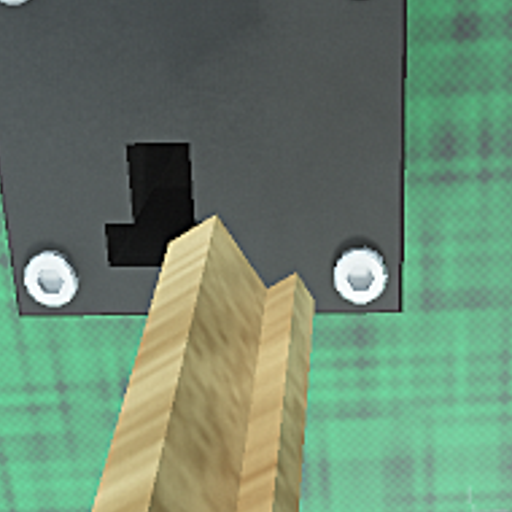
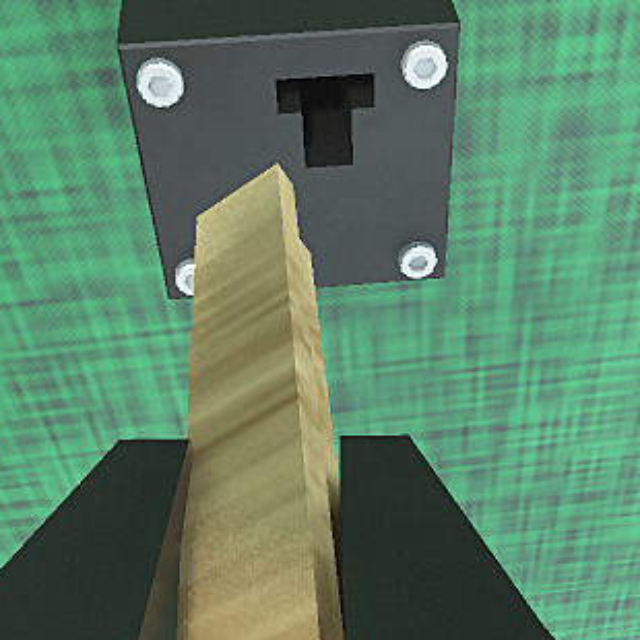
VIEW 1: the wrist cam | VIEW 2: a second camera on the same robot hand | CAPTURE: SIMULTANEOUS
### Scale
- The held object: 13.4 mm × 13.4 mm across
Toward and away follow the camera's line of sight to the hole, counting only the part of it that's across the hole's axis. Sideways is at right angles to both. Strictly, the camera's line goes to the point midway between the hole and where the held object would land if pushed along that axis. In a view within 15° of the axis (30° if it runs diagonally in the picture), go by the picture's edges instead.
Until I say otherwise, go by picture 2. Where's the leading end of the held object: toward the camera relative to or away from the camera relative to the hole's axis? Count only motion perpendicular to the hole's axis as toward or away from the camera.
toward
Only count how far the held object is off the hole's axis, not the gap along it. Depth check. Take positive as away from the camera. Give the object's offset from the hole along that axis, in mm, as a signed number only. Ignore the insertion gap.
-1
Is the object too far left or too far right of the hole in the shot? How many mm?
Left, 11 mm
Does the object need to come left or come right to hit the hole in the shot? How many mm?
Right, 11 mm
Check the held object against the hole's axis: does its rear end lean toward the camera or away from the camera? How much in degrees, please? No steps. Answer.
toward, 7°
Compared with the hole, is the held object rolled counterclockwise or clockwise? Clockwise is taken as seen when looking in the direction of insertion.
counterclockwise
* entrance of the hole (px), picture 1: [162, 206]
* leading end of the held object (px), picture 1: [228, 280]
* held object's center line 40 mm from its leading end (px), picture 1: [188, 488]
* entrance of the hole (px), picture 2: [327, 123]
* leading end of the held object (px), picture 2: [265, 228]
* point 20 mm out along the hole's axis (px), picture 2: [338, 193]
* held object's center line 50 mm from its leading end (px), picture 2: [279, 457]
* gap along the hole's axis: 28 mm
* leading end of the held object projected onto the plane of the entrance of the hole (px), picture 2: [257, 124]
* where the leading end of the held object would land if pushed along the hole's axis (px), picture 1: [250, 210]
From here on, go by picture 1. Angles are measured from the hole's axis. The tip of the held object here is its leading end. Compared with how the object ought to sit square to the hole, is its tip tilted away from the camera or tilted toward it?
Toward it
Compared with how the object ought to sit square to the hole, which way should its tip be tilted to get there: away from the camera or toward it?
Away from the camera
